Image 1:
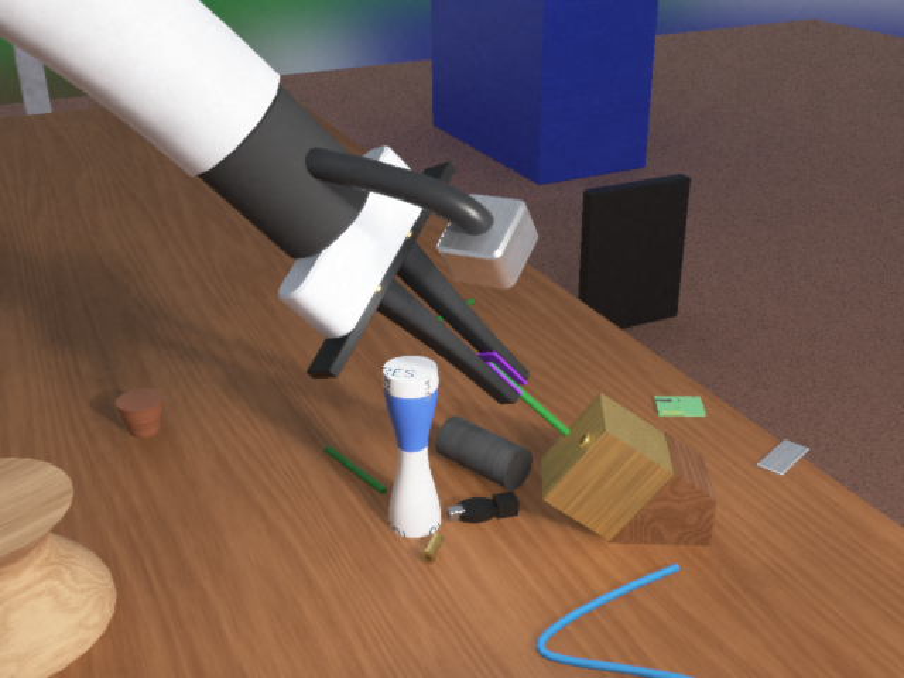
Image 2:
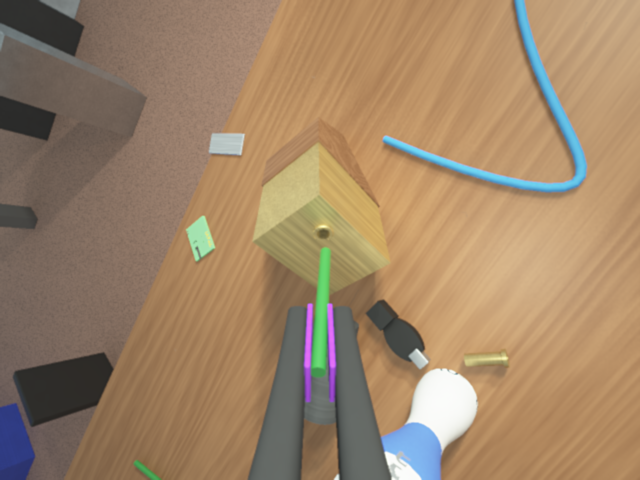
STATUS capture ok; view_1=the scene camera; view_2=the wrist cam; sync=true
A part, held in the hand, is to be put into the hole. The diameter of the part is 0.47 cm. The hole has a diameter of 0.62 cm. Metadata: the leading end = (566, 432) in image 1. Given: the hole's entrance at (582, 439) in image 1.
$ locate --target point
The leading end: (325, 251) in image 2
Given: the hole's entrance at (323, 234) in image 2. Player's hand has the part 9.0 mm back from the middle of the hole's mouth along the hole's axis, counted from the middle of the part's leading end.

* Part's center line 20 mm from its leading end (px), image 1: (542, 411)
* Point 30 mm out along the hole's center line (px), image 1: (538, 411)
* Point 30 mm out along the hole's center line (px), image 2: (324, 284)
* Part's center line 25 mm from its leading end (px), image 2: (323, 288)
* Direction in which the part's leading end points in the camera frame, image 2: [0.05, -0.53, 0.85]
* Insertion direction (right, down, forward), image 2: [-0.01, -0.68, 0.73]
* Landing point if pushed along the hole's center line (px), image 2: (325, 238)
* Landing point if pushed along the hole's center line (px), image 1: (579, 441)
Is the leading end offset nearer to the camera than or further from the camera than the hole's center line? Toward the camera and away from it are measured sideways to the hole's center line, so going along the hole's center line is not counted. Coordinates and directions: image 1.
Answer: Further
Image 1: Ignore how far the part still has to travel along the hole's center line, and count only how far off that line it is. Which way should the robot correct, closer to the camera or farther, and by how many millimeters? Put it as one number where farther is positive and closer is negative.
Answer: -2 mm
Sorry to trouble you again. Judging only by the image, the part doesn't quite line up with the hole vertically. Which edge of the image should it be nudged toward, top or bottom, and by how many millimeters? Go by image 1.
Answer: Top, 2 mm
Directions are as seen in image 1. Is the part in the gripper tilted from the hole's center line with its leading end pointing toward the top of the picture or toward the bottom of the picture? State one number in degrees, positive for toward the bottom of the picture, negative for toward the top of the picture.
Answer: 8
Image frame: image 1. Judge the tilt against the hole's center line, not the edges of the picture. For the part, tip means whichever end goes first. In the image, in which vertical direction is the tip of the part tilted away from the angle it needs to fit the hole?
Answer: Down
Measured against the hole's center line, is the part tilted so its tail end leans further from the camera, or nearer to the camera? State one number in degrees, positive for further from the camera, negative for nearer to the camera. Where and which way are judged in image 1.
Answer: -9
